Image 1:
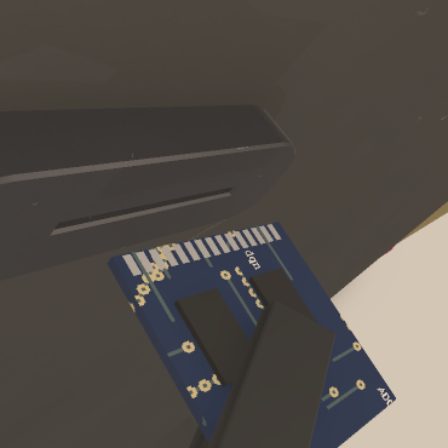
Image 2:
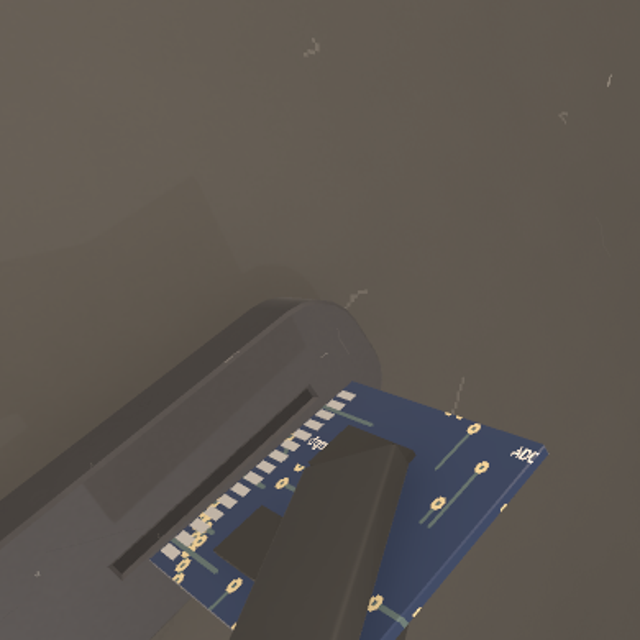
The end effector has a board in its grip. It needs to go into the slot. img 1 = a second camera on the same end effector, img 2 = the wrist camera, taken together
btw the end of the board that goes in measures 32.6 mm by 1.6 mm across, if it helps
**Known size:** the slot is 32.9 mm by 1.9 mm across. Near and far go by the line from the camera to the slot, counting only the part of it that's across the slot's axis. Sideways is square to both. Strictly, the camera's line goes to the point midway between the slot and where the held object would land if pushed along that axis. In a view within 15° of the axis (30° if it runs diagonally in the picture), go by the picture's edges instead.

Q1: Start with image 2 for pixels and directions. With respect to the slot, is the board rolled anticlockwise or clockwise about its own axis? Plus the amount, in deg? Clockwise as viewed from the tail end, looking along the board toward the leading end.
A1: 0 deg
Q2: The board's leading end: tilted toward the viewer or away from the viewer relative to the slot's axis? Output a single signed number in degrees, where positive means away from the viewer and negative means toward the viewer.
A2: 0
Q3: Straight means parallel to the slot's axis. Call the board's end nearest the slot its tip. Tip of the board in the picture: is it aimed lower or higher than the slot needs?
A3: higher
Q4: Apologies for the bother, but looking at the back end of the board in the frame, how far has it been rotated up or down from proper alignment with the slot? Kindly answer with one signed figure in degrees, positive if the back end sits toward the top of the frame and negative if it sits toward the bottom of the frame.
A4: -5°
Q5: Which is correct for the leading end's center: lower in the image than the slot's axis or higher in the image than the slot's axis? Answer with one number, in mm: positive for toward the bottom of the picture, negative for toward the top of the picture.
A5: -3
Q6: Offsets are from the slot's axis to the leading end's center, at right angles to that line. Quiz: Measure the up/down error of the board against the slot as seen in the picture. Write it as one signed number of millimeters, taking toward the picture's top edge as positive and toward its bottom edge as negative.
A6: +3 mm
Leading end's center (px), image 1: [205, 238]
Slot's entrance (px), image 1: [159, 206]
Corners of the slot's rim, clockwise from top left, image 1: [61, 224], [235, 187], [230, 194], [55, 232]
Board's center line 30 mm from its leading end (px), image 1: [299, 389]
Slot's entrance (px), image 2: [225, 472]
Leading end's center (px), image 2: [263, 465]
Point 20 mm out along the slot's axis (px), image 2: [303, 500]
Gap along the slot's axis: 9 mm
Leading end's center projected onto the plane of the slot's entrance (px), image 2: [228, 454]
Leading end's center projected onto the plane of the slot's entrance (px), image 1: [174, 197]
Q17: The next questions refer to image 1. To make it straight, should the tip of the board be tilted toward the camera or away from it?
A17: The tip should be tilted 2° toward the camera.
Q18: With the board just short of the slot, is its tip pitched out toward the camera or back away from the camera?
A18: Back away from the camera
